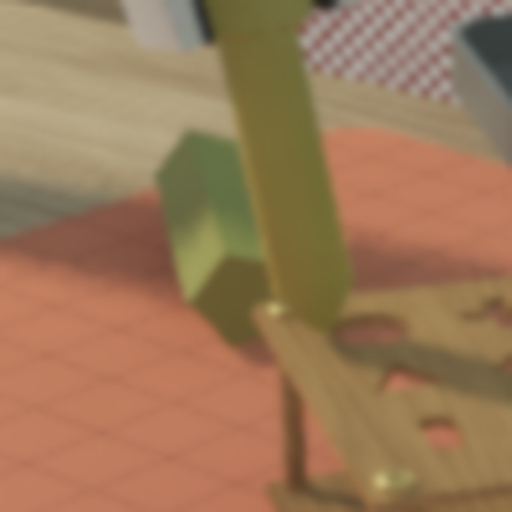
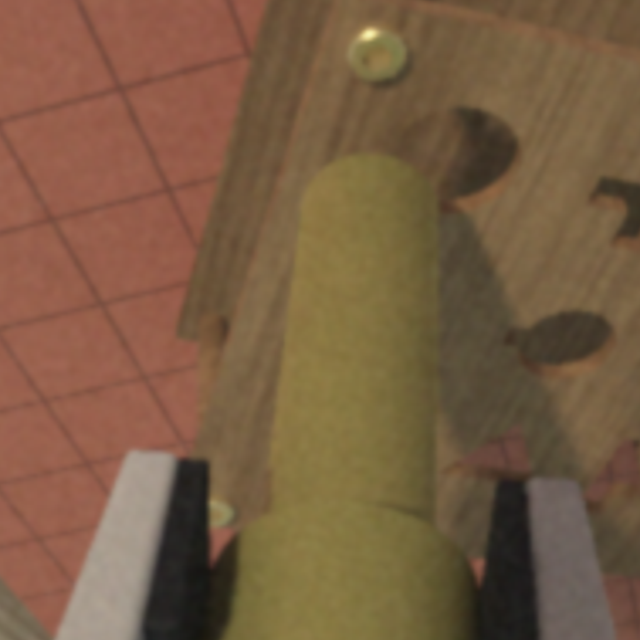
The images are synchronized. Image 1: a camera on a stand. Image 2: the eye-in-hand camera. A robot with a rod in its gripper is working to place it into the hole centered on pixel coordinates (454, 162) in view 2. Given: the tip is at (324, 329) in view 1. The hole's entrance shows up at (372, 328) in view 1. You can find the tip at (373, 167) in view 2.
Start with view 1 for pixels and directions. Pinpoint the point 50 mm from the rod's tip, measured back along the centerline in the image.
(271, 98)

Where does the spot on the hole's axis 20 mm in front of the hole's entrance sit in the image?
(368, 238)

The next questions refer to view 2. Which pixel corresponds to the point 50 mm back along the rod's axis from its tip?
(353, 460)

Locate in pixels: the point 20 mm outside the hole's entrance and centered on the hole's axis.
(473, 277)

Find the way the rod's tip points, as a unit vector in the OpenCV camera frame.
[0.05, -0.72, 0.69]

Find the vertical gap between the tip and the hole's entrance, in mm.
2 mm

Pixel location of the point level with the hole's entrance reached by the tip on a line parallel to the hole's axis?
(372, 158)

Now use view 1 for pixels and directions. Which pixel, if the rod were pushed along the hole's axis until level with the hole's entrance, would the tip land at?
(324, 337)

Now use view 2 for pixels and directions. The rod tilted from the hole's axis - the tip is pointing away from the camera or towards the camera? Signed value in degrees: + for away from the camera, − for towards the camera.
8

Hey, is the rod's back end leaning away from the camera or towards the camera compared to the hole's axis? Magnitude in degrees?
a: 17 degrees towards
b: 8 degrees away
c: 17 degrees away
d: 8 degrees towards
d

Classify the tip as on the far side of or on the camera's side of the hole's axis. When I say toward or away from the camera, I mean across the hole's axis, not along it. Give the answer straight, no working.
camera's side

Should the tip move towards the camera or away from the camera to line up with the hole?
away

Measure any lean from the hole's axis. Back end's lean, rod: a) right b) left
b

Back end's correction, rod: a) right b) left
a

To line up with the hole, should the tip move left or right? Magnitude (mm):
right, 10 mm

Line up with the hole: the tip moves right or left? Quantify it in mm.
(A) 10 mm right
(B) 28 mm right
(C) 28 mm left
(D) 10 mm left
A
